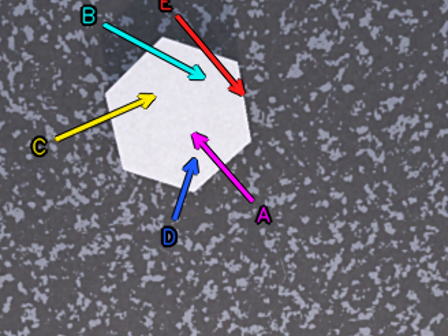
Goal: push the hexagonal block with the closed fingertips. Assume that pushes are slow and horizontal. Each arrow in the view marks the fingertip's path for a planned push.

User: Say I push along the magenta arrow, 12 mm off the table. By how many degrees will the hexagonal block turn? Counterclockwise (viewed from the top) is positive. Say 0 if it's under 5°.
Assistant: 0
